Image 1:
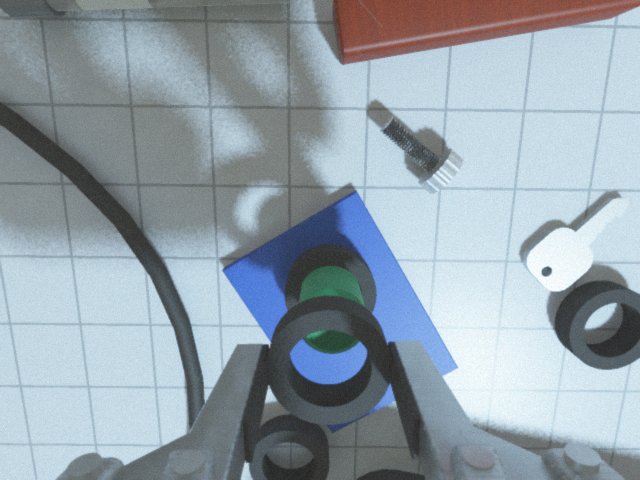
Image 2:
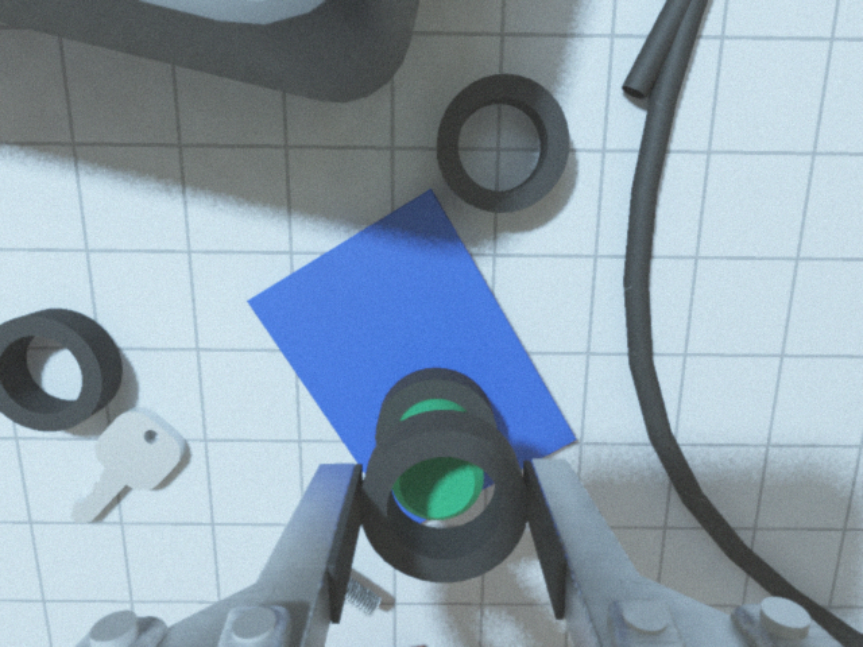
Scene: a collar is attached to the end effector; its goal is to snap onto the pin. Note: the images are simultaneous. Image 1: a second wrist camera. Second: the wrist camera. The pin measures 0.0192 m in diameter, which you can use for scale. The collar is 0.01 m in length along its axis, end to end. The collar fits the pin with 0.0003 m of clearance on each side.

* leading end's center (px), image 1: (328, 349)
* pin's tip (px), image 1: (332, 324)
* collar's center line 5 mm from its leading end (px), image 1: (328, 359)
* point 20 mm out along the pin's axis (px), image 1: (334, 363)
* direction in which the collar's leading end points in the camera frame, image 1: [0.00, -0.22, 0.97]
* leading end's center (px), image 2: (443, 481)
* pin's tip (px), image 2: (437, 483)
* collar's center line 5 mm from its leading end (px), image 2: (443, 495)
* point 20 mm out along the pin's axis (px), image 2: (437, 544)
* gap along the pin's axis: 6.1 mm
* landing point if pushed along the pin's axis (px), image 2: (442, 466)
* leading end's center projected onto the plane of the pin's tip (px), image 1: (328, 338)

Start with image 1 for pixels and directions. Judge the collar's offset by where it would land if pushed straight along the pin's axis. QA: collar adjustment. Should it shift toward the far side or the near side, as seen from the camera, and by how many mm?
Near side, 3.9 mm

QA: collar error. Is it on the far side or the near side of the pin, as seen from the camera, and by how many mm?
Far side, 3.9 mm

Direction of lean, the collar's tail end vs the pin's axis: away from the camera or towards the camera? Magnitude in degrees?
0°

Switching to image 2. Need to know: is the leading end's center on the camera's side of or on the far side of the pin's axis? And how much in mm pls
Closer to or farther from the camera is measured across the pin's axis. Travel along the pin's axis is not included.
3.9 mm to the camera's side

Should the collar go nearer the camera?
No
